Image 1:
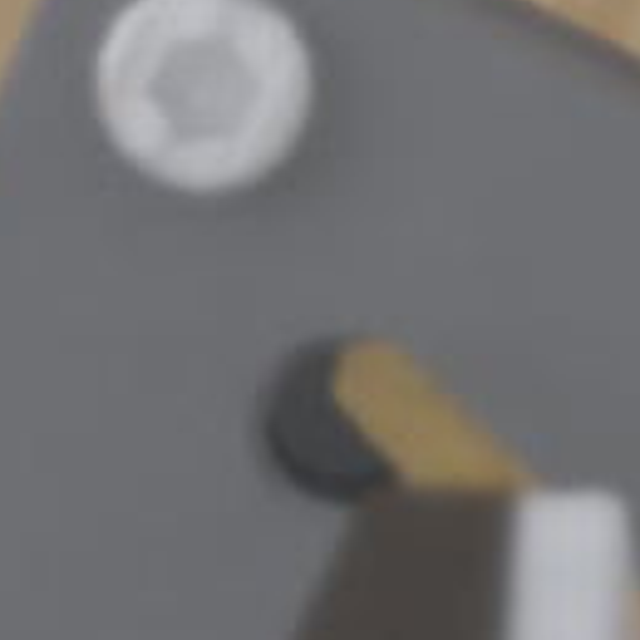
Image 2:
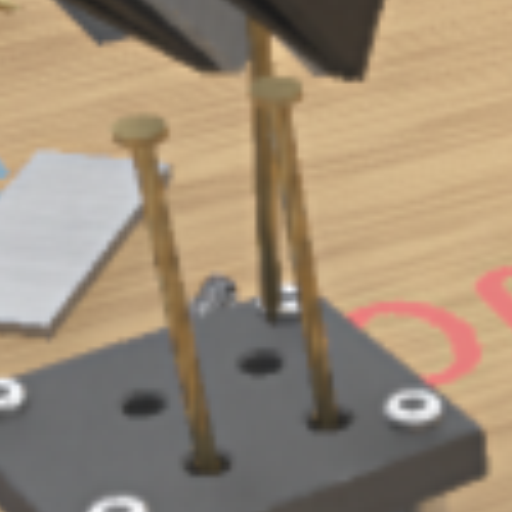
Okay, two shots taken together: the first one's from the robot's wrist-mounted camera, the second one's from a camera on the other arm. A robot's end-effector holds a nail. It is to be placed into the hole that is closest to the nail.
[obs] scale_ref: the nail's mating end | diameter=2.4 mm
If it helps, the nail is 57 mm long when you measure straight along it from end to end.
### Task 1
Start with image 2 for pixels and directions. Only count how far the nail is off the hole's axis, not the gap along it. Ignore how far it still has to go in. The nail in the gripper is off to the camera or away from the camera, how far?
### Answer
Away from the camera, 2 mm.

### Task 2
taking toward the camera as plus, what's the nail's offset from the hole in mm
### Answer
-2 mm

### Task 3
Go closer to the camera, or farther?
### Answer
Closer.

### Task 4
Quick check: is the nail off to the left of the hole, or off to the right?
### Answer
It's off to the right.

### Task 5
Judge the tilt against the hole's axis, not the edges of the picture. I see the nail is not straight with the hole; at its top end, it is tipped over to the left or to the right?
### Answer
It is tipped to the right.

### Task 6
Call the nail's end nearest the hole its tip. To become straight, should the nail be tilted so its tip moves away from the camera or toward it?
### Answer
It should be tilted so its tip moves toward the camera.
